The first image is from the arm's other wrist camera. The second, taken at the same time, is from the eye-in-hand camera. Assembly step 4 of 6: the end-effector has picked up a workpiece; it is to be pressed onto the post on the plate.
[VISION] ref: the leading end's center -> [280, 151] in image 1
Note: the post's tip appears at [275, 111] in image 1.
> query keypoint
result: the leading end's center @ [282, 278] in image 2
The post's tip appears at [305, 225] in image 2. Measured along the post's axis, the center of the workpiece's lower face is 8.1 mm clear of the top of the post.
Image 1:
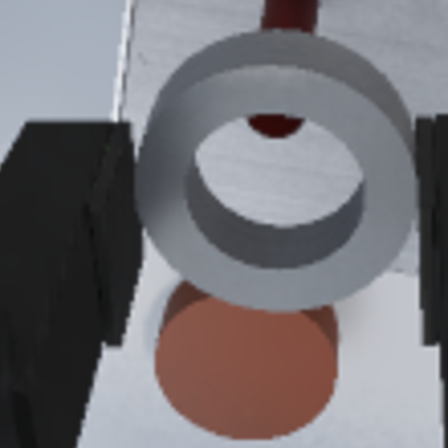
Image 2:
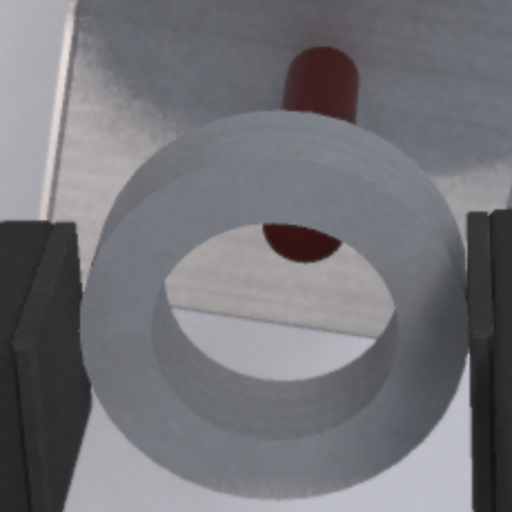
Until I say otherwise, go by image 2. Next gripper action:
It's lined up and straight, so slide it straight on.
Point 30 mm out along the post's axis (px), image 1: [250, 277]
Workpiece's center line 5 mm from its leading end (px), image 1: [277, 178]
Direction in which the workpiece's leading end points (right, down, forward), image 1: [-0.04, -0.37, 0.93]
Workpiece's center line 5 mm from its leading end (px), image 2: [278, 313]
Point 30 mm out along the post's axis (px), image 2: [276, 454]
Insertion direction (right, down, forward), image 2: [-0.04, -0.35, 0.93]
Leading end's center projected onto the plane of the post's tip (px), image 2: [290, 224]
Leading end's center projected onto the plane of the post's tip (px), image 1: [286, 112]
